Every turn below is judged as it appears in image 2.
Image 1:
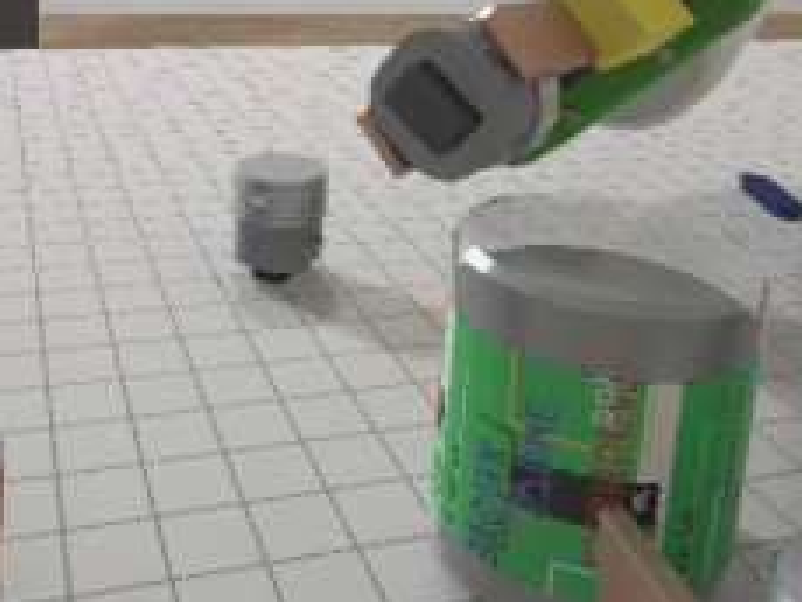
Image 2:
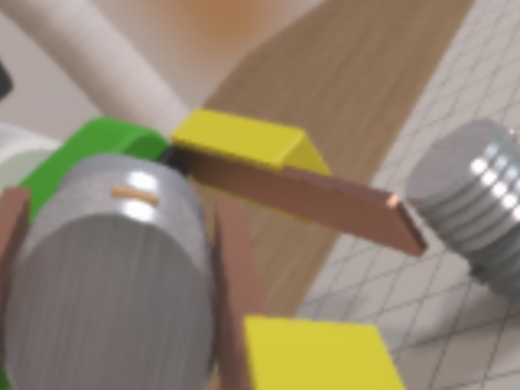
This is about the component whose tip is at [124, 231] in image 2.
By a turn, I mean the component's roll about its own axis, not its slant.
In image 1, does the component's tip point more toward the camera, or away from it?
toward

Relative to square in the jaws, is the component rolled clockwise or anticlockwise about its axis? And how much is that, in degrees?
clockwise, 9.7 degrees

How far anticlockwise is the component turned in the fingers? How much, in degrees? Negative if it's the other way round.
-9.7
